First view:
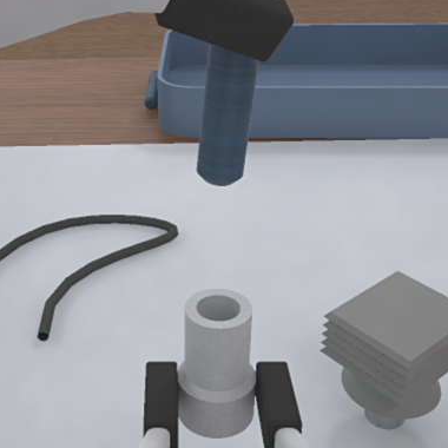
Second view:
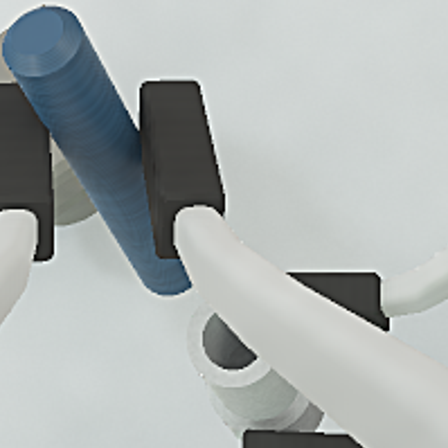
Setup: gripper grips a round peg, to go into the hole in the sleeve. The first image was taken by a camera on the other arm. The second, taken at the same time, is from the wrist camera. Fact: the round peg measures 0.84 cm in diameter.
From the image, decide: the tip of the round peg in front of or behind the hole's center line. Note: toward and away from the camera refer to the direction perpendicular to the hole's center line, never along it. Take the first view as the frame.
behind
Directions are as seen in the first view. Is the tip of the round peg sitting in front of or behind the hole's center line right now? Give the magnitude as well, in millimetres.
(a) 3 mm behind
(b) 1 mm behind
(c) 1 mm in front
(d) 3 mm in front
b
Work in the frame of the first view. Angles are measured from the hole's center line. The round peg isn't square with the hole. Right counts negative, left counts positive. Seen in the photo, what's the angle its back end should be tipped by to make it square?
4.9°
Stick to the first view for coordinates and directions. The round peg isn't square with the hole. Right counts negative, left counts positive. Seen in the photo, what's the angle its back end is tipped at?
-4.9°
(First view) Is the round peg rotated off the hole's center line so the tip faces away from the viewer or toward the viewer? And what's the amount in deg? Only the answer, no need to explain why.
1.3 degrees toward
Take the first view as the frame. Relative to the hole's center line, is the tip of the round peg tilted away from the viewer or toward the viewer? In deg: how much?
1.3 degrees toward
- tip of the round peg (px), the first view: [218, 179]
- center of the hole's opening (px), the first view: [218, 307]
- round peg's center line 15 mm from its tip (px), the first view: [228, 99]
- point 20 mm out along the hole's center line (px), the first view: [221, 218]
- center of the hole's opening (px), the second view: [233, 337]
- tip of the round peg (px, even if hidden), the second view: [174, 268]
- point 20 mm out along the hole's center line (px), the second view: [198, 286]
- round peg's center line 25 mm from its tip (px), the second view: [115, 167]
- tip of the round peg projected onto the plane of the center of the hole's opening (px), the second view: [224, 341]
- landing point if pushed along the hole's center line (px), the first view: [215, 304]
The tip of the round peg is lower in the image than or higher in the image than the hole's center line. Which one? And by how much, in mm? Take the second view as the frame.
0 mm
